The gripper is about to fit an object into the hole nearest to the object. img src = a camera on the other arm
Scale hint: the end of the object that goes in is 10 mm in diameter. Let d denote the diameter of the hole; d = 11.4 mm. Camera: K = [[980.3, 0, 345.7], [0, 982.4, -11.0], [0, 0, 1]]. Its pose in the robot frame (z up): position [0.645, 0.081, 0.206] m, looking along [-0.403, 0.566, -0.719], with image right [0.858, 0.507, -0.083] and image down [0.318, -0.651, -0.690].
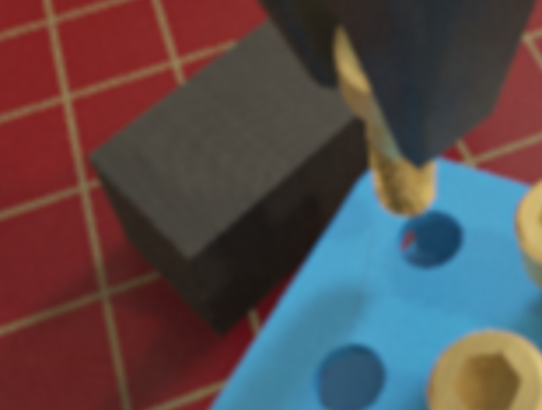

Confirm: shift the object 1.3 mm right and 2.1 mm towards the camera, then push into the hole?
Not yet. Tilt the object's back end 6° left and 17° away from the camera, pivoting on its leading end. Then make that move, and slide it straight in.

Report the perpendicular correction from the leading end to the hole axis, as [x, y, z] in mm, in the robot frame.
[2.3, -0.7, 0.5]

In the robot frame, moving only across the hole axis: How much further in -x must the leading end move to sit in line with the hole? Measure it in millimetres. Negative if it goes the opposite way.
-2.3

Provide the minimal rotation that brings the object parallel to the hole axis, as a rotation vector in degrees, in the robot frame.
[-7, -16, -1]

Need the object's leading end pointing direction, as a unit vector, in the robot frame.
[-0.09, 0.13, -0.99]
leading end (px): [404, 189]
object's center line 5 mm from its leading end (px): [404, 176]
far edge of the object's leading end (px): [397, 162]
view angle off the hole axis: 36°
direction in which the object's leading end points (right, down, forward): [0.07, 0.57, 0.82]
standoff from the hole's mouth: 11.5 mm
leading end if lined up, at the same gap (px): [415, 197]
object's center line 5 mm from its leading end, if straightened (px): [398, 170]
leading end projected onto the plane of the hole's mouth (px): [419, 231]
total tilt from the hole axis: 18°
